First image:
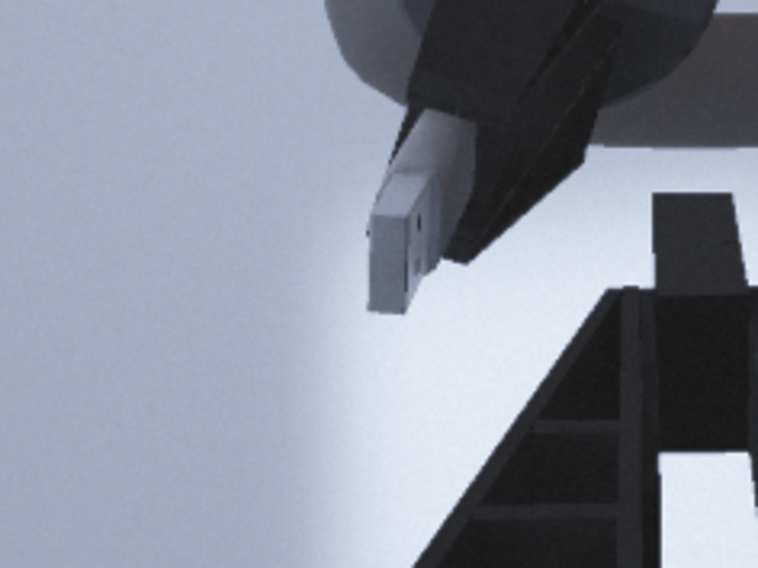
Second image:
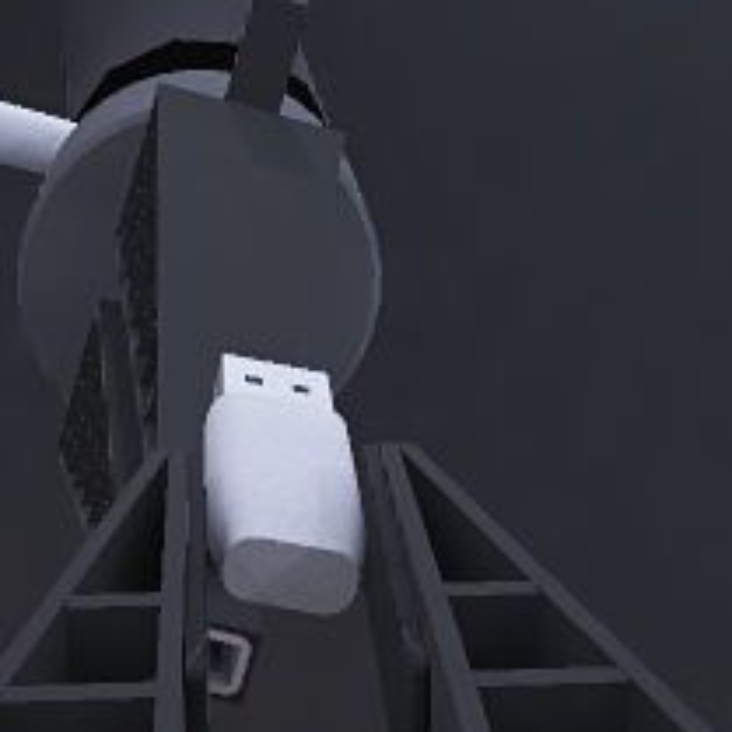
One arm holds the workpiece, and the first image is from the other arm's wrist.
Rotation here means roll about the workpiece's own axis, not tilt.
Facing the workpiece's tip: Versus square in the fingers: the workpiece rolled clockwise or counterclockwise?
Counterclockwise
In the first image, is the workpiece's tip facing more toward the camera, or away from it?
Toward
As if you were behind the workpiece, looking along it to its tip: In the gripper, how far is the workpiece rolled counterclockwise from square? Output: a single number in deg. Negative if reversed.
-13
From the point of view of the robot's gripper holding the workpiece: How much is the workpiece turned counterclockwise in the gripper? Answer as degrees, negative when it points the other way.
-13
